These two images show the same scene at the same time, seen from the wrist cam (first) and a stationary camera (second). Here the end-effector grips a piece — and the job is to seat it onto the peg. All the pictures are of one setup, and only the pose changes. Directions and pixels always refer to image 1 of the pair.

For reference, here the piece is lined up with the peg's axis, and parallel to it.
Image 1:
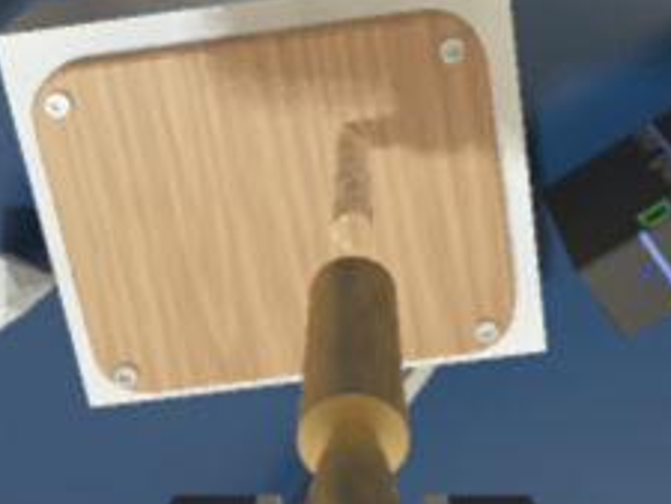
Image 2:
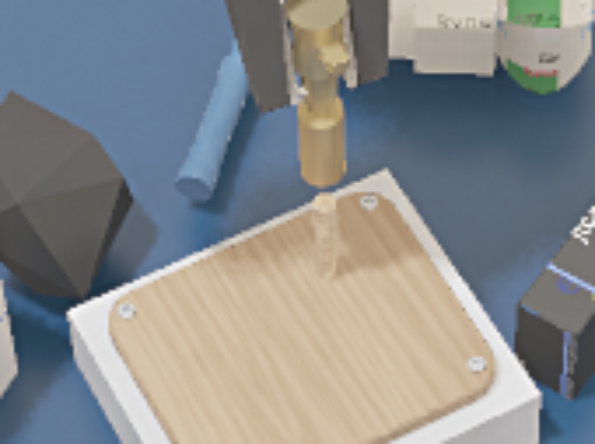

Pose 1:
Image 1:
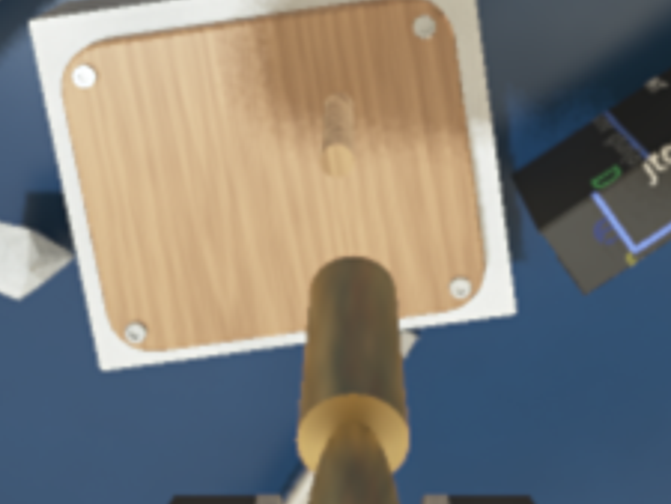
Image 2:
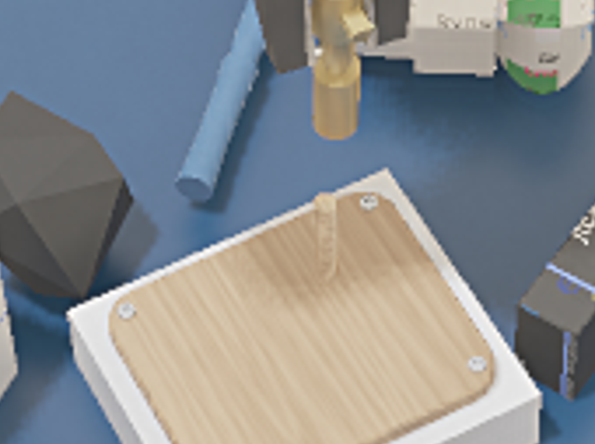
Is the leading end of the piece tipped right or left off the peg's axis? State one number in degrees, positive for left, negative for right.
0
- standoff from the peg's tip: 33 mm

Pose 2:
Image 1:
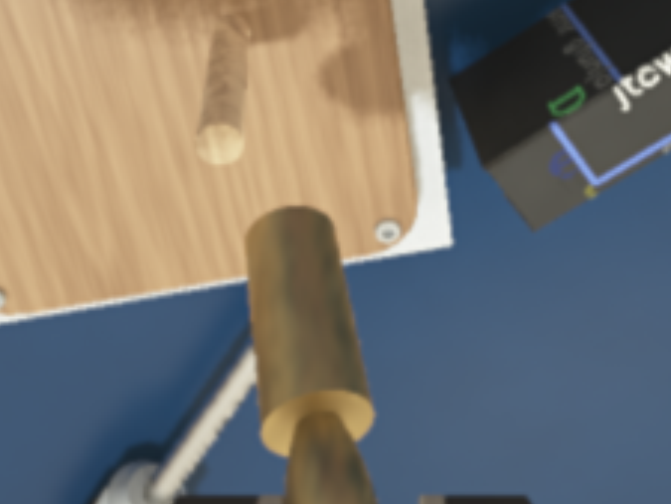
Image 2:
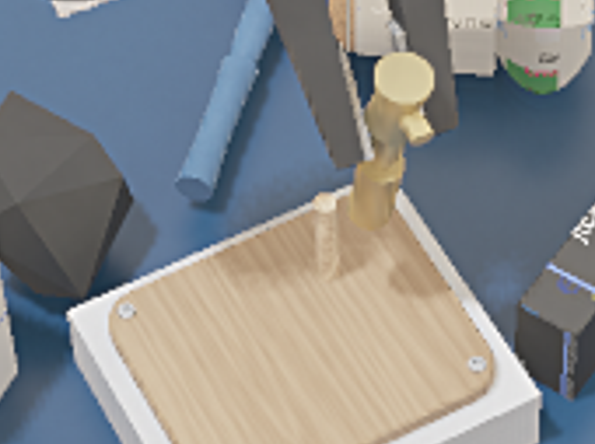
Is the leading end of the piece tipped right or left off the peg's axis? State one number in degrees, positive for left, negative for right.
6
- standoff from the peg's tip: 5 mm
